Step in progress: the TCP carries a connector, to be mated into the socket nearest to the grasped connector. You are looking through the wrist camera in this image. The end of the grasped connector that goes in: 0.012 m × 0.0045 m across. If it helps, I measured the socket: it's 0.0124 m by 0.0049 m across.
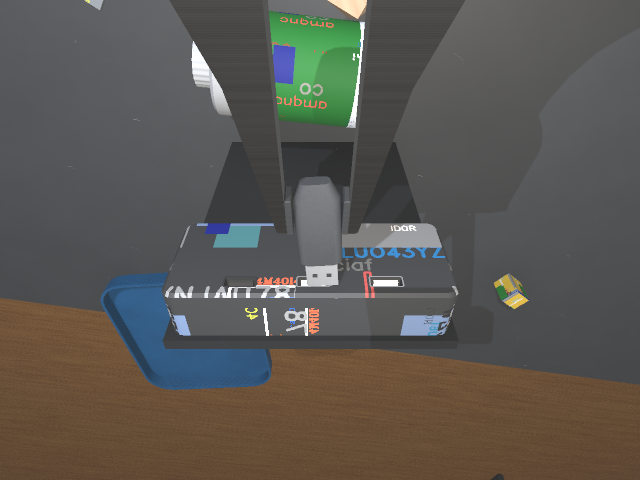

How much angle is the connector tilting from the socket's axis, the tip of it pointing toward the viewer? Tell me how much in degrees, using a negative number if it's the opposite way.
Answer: 0

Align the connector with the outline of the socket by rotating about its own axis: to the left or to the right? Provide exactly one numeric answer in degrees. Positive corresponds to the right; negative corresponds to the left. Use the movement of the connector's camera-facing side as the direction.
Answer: 0

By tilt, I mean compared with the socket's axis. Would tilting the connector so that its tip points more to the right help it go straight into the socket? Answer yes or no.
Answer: no

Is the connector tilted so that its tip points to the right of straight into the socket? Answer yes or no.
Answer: yes

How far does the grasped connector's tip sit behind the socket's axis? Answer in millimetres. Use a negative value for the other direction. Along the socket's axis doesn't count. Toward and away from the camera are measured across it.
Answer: -0.8

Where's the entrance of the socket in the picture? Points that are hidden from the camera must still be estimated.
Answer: (313, 281)

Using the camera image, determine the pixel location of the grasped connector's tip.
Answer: (322, 282)

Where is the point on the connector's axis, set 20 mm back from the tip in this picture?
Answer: (319, 242)

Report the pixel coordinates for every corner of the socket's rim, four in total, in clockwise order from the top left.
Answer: (297, 277), (328, 277), (329, 285), (297, 285)

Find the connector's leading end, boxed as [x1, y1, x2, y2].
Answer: [307, 277, 338, 286]

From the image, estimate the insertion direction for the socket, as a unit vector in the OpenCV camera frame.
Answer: [0.00, 0.77, 0.64]

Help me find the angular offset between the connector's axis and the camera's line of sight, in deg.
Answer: 45

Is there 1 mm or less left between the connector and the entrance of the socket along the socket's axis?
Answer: yes

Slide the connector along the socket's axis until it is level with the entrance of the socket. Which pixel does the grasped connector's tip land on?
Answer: (322, 282)

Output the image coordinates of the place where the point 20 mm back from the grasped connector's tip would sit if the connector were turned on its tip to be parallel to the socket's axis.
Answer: (323, 242)

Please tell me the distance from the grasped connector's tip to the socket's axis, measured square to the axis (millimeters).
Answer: 3.8
